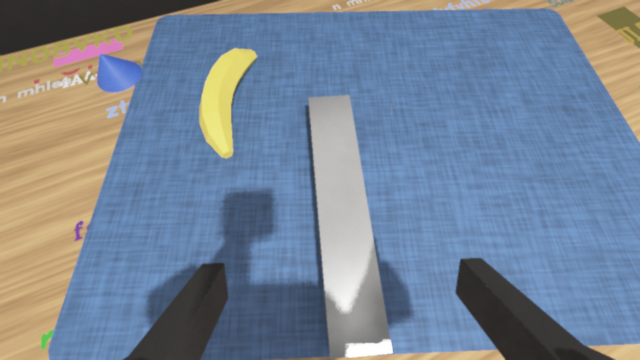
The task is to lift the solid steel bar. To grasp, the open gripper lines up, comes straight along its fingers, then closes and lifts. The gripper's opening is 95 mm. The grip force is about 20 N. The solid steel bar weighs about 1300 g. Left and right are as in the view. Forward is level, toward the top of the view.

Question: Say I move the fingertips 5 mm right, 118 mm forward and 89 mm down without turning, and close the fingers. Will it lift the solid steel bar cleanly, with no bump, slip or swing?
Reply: No

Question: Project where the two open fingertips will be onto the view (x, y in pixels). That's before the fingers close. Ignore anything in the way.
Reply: (282, 146) and (388, 145)
